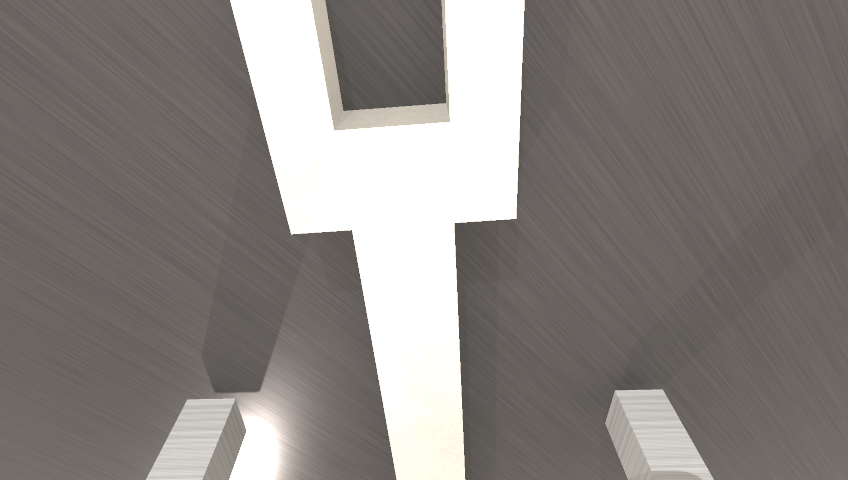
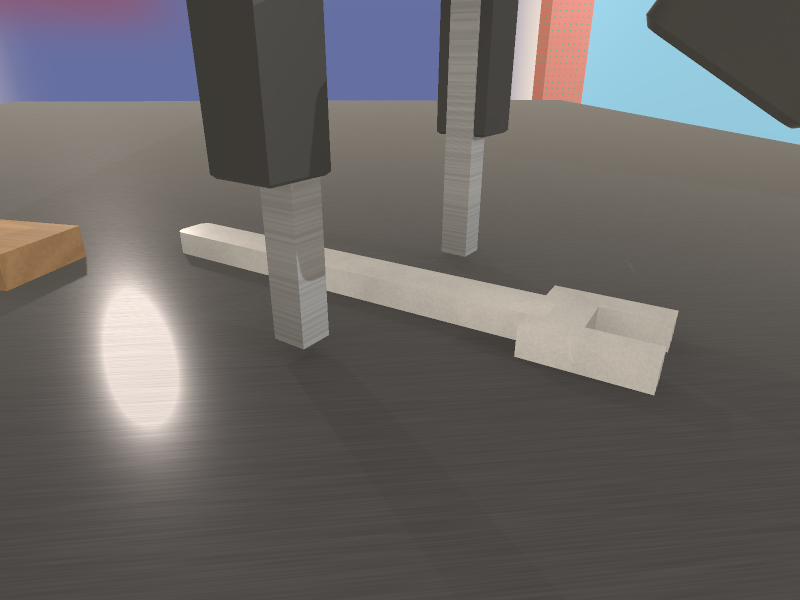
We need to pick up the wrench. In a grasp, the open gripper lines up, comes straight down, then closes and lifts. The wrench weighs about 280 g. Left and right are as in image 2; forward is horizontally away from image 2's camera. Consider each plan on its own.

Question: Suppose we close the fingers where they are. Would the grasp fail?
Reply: No

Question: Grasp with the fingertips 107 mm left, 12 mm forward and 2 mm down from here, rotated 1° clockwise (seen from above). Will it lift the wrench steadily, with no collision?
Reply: No.

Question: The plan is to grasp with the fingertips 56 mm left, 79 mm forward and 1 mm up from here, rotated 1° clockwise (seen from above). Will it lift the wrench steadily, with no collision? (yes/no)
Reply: no

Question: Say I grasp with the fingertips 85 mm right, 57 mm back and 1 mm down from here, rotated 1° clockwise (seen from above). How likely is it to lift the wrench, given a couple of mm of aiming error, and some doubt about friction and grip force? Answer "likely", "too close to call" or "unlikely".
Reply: unlikely

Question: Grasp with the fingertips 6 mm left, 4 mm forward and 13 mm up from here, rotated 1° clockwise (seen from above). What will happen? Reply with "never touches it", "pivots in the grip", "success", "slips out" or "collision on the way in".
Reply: never touches it

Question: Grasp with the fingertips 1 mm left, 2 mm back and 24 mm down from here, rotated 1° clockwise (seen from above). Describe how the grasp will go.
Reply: A finger hits the table on the way in.

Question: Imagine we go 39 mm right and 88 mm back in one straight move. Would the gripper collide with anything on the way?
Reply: Yes
